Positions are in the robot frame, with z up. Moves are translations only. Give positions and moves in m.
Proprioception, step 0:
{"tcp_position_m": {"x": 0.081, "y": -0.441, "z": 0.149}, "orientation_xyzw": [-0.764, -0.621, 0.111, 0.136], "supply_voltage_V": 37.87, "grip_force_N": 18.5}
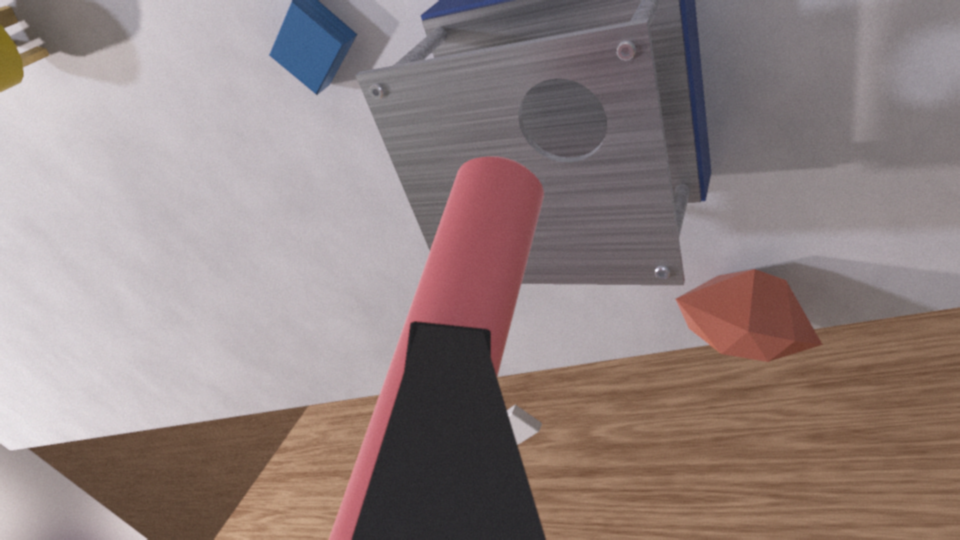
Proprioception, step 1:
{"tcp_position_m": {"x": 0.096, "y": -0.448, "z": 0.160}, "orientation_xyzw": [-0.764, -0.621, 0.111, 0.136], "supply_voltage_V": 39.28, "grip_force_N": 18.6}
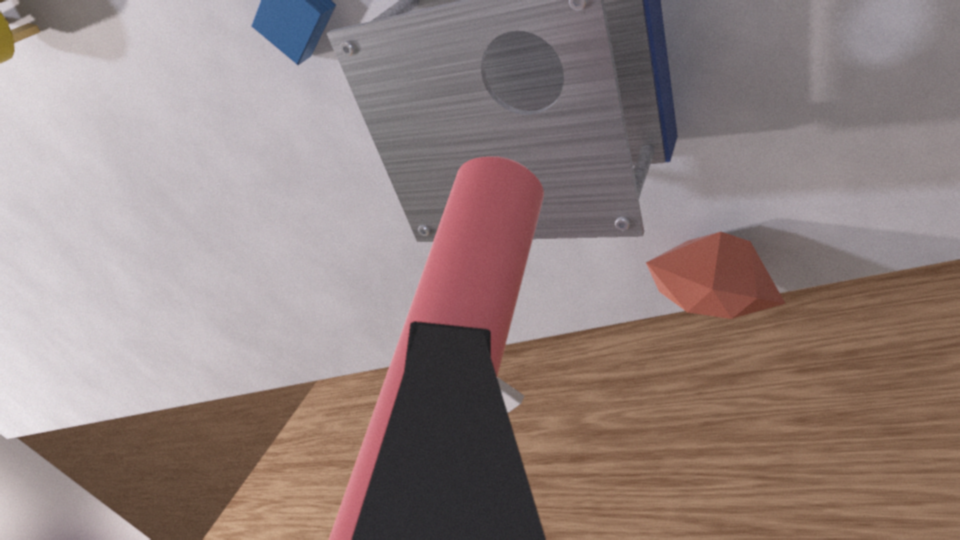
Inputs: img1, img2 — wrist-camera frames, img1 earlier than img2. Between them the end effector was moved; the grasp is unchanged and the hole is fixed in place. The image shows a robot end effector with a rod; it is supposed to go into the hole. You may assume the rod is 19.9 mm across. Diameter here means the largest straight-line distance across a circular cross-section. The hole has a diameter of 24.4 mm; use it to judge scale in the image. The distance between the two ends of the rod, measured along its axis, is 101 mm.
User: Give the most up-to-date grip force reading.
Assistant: 18.6 N
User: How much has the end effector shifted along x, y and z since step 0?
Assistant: {"x": 0.015, "y": -0.007, "z": 0.011}
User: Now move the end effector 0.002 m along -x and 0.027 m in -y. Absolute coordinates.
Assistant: {"x": 0.094, "y": -0.475, "z": 0.160}
